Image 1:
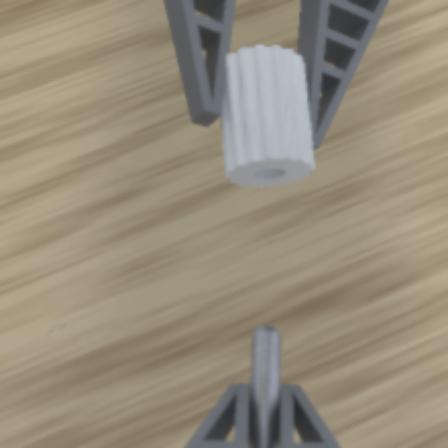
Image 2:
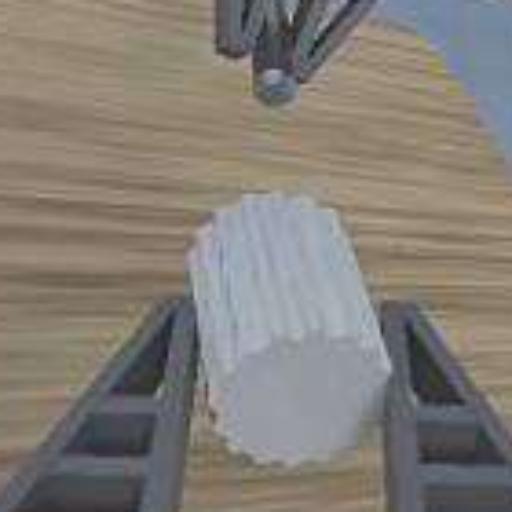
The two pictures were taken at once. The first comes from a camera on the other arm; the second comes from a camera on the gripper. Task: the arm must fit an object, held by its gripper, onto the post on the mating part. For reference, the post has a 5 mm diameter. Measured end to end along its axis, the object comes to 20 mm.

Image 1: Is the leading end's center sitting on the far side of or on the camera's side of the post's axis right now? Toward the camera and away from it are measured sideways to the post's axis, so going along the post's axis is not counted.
Far side
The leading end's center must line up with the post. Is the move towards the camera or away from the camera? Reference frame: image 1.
Towards
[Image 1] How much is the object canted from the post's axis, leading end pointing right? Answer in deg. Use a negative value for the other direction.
7
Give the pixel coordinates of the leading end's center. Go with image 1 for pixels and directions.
[270, 173]
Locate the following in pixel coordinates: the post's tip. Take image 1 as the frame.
[266, 326]
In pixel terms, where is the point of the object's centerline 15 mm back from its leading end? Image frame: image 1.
[262, 92]
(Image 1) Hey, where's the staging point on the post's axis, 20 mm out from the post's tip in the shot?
[269, 207]
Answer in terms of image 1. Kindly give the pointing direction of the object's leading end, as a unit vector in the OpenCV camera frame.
[0.09, 0.99, -0.12]
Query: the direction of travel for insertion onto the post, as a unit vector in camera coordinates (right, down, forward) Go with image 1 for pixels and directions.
[-0.02, 0.99, -0.15]
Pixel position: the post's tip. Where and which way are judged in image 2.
[274, 93]
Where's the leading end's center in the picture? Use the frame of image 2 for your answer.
[268, 256]
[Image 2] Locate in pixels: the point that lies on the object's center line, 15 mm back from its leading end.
[294, 363]
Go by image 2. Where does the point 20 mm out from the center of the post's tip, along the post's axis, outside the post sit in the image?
[282, 188]
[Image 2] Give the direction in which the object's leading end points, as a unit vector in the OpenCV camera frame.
[-0.19, -0.56, 0.80]
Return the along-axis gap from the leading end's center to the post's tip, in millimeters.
27.2 mm
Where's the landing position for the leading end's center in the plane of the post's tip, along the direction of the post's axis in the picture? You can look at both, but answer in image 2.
[260, 116]
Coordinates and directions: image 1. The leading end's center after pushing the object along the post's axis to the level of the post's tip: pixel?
[266, 328]
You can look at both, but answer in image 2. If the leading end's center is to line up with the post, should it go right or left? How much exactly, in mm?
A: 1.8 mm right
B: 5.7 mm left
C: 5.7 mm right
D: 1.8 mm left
A
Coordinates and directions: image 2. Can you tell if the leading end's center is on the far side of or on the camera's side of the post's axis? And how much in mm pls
Far side, 2.9 mm
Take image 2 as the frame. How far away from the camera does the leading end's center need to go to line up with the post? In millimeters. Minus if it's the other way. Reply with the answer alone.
-2.9
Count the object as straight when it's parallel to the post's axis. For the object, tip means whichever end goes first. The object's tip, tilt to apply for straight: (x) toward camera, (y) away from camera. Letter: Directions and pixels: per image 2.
y
